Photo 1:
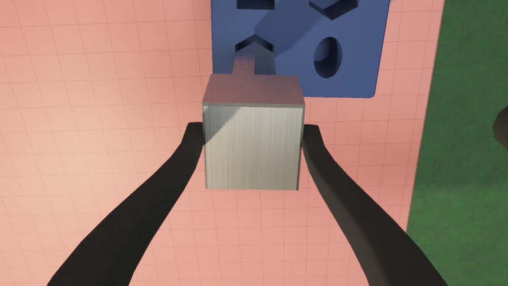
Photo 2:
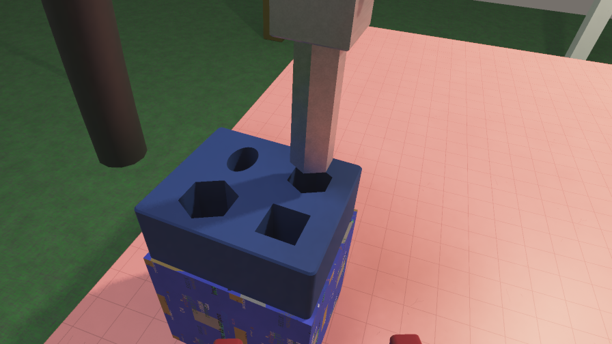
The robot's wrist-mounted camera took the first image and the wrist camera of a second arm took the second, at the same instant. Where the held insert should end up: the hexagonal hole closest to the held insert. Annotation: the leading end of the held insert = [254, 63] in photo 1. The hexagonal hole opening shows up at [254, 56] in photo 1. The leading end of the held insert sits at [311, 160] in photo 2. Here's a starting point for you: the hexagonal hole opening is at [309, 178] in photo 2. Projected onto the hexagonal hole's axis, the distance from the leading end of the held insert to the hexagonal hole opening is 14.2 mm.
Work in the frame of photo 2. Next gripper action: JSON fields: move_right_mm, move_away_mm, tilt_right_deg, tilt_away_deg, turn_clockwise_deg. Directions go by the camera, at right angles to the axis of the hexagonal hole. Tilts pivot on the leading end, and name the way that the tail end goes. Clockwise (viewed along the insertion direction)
{"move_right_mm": 0.0, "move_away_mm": 0.0, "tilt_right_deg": 0, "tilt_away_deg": 0, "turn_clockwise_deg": 0}
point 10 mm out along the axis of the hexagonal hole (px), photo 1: [254, 61]
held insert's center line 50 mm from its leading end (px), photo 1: [253, 92]
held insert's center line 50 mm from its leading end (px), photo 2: [317, 82]
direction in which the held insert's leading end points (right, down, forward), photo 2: [-0.05, 0.76, 0.65]
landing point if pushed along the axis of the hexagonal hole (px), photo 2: [309, 178]
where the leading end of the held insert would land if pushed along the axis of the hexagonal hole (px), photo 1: [254, 56]
